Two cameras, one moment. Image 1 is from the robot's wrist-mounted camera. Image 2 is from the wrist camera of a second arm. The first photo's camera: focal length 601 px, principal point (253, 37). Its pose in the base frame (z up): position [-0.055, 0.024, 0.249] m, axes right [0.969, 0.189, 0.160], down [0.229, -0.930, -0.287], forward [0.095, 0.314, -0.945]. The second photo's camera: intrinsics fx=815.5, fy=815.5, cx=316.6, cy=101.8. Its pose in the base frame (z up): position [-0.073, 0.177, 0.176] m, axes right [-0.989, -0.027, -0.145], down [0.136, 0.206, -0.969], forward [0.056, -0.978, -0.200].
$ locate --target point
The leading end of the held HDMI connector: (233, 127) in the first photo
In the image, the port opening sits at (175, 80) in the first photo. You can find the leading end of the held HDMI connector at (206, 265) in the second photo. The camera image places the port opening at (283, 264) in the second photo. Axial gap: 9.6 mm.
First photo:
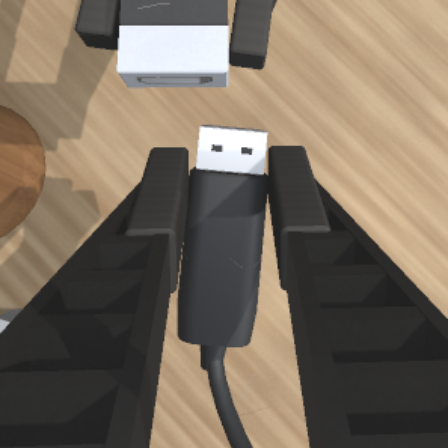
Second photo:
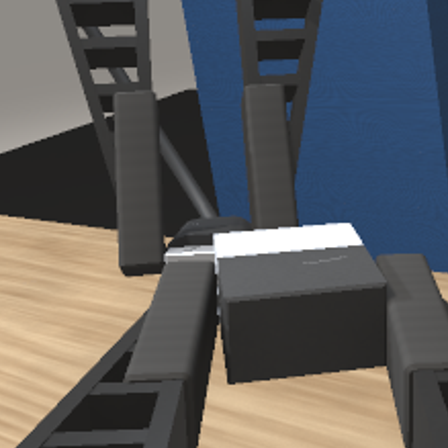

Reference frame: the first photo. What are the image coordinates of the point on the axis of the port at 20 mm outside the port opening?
(173, 177)
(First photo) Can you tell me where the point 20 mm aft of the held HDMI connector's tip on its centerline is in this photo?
(224, 224)
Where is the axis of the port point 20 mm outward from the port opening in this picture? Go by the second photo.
(268, 221)
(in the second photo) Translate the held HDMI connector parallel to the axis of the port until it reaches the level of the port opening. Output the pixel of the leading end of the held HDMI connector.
(209, 288)
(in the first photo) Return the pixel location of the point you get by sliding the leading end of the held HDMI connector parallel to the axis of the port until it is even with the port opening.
(233, 83)
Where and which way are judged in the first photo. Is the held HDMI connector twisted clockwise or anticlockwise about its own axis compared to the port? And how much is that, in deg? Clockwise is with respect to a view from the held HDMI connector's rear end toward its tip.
0 degrees
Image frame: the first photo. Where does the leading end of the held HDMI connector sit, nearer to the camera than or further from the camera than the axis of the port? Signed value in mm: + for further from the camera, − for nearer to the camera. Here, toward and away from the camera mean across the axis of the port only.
2.6
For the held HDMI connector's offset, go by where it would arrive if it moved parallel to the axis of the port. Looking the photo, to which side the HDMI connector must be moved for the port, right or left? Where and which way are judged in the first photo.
Left
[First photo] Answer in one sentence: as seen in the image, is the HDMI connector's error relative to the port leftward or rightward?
Its error is rightward.
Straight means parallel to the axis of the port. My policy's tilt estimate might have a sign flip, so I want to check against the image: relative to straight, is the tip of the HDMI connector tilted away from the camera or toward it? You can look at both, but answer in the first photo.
The tip is tilted toward the camera.
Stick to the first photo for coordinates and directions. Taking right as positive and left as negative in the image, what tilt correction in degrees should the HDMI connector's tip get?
-5°
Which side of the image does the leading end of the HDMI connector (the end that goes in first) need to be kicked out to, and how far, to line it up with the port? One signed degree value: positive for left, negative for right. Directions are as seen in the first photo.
5°
